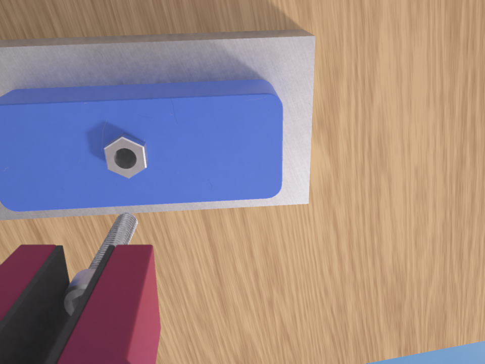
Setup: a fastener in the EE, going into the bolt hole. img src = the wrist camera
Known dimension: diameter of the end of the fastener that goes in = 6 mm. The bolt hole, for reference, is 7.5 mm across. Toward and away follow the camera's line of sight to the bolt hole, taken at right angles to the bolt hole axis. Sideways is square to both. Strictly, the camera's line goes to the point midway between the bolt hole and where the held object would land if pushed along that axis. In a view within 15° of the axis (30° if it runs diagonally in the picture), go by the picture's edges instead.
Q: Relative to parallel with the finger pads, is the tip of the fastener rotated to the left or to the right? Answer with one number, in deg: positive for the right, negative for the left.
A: 0
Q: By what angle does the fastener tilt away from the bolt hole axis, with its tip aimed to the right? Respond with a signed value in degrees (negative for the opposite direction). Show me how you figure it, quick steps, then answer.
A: Tip at (127, 221)
10 mm back along its center line: (117, 240)
If it were straight, that would be at (120, 241)
The difference has a component of 2.8 px to the left
At about 4.05 px/mm, that's 2.8 / 4.05 = 0.7 mm
Its rear end leans asin(0.7 / 10) = 4° that way, so its tip points to the right
So: +4
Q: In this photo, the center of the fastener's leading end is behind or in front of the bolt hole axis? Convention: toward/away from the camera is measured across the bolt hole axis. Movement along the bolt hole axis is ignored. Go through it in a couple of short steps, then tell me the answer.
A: Tip at (127, 221), bolt hole at (125, 158)
Gap along the axis ≈ 32.8 mm
Pushed straight in, it lands at (144, 173)
Its miss has a component of 6.4 px away from the viewer
Scale that way ≈ 2.69 px/mm
Offset = 6.4 / 2.69 = 2.4 mm
So: behind
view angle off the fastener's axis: 32°
